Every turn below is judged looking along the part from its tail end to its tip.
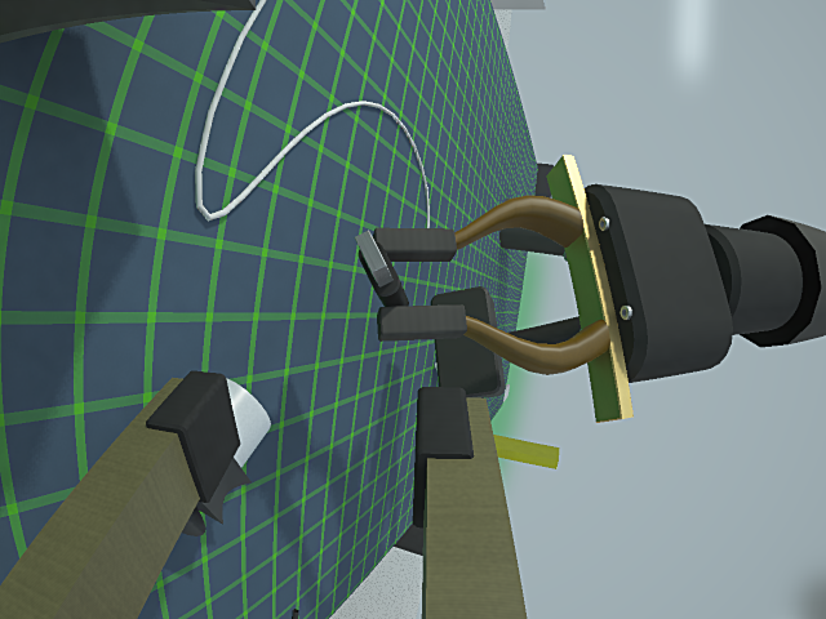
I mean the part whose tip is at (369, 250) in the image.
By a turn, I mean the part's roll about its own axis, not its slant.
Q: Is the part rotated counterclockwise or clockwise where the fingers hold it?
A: Clockwise

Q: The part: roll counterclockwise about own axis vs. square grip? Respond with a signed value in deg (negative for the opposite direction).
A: -21

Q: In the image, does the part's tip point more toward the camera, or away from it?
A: Toward
